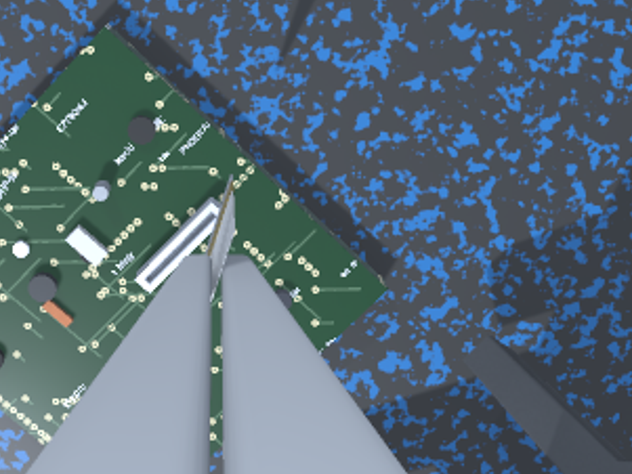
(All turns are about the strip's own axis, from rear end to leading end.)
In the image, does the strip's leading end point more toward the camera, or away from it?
away

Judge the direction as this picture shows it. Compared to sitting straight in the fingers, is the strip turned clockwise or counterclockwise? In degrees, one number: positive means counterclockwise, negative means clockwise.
-17

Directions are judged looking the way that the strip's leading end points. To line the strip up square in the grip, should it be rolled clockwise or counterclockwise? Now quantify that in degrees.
counterclockwise, 17 deg

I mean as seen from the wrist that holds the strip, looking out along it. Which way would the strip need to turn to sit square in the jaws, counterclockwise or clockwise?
counterclockwise

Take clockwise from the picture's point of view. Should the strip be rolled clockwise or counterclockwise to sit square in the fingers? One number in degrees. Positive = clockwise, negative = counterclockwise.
-17
